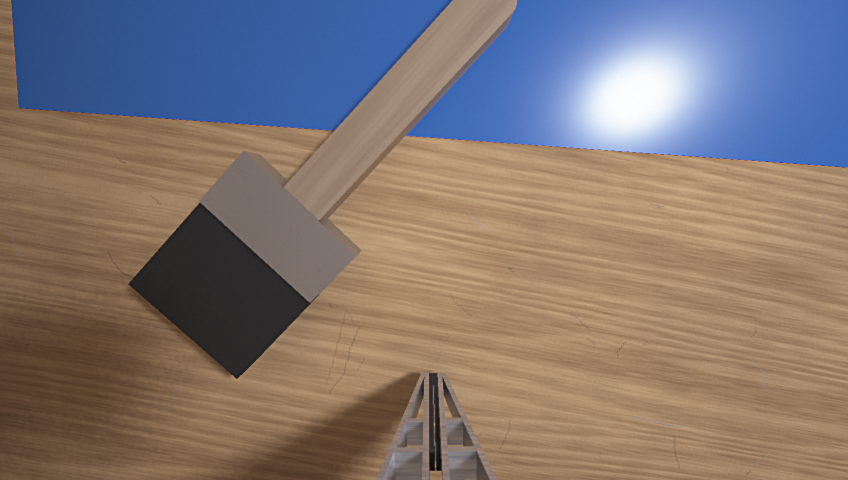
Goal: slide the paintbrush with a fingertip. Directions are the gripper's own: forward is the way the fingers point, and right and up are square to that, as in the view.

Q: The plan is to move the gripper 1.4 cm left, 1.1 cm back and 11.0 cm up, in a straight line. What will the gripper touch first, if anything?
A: Nothing
